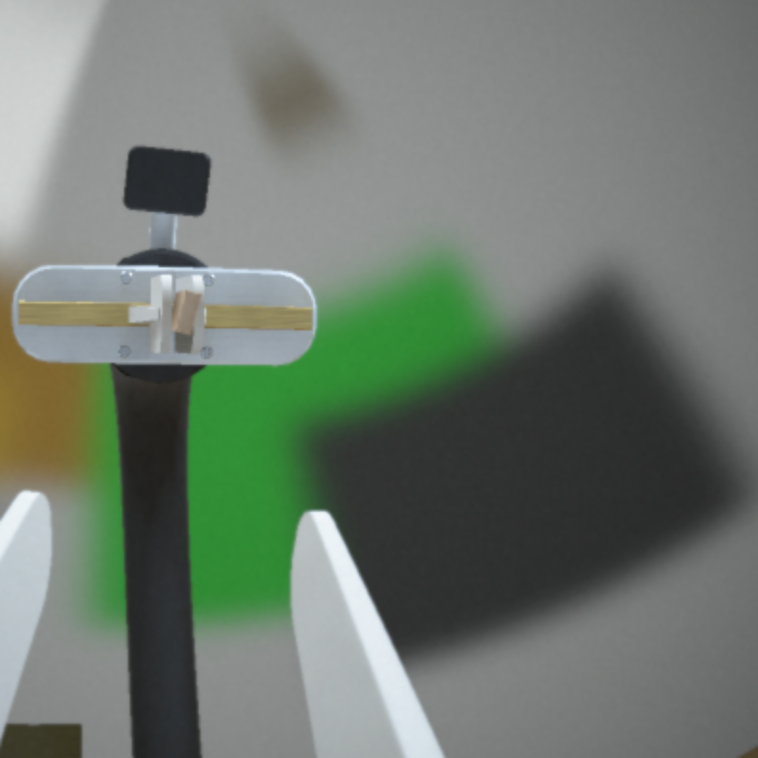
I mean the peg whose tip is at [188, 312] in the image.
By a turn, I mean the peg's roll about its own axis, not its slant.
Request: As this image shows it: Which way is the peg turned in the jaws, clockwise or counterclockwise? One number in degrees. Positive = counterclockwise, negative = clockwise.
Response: -13

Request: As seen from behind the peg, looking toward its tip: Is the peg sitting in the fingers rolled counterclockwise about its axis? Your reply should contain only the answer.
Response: yes

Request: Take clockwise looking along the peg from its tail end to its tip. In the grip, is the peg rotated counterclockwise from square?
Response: yes
